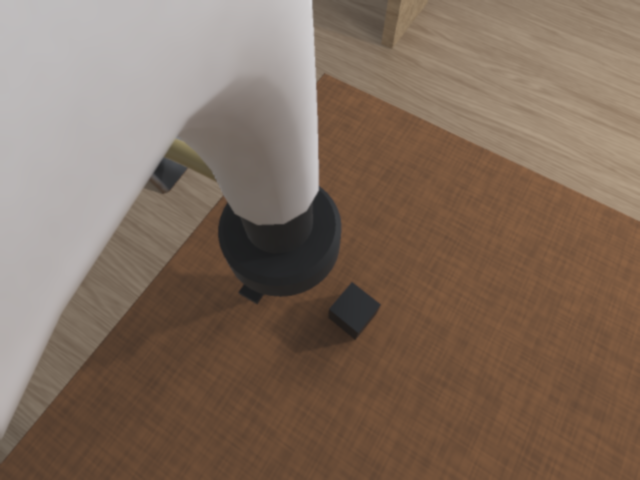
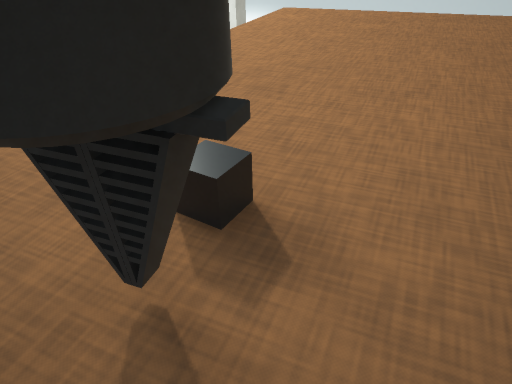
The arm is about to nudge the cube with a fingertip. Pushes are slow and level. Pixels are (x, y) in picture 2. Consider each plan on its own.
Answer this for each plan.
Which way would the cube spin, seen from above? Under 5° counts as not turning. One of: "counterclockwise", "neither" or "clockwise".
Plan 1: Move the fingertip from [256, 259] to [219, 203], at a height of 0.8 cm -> clockwise
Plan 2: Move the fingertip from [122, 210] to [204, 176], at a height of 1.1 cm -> clockwise
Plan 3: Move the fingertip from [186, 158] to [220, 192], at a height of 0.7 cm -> clockwise
